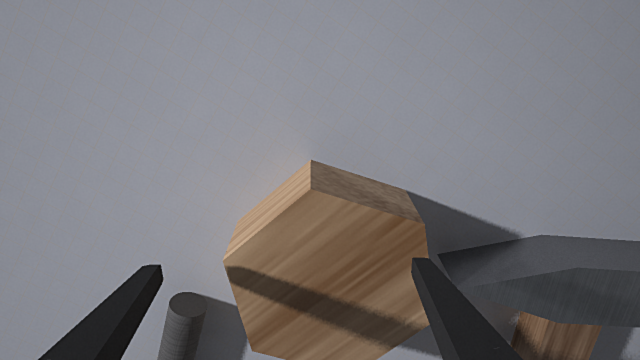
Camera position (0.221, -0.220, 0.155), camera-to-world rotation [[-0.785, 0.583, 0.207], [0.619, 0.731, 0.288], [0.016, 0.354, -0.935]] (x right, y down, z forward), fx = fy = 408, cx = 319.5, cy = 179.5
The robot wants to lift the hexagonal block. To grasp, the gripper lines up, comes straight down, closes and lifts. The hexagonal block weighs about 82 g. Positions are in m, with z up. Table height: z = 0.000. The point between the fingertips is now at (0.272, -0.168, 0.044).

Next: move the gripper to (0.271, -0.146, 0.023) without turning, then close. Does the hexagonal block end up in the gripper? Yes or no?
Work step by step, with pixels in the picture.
Open fingertips: (226, 279) and (433, 274)
Their height above the table: 0.023 m
Way in: clear.
The fingers overlap it by 0.008 m from their tips.
Width at the pads: 0.072 m
Once gripped, the pads press on it about 10° from head-on.
Weight: about 82 g
Center of mass: (331, 267), 0.001 m horizontally from the middle of where it's gripped
The pads can hold that.
Answer: Yes
